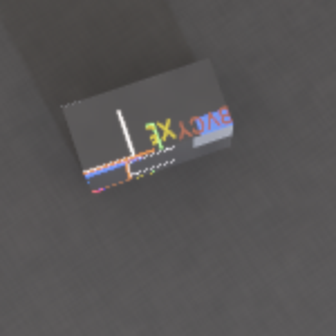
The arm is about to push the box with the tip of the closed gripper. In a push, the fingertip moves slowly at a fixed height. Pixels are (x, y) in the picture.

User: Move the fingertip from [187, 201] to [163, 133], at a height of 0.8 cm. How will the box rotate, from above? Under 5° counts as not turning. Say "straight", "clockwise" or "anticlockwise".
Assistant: anticlockwise
